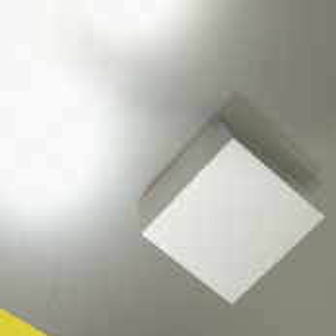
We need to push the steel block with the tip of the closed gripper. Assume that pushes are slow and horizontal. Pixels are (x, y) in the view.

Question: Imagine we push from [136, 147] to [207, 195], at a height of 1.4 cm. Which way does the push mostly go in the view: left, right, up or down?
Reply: right

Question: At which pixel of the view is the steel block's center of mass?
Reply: [226, 210]

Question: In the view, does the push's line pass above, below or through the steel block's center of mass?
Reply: Through it

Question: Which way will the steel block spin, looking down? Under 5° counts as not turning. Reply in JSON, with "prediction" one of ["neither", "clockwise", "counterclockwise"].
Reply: {"prediction": "neither"}
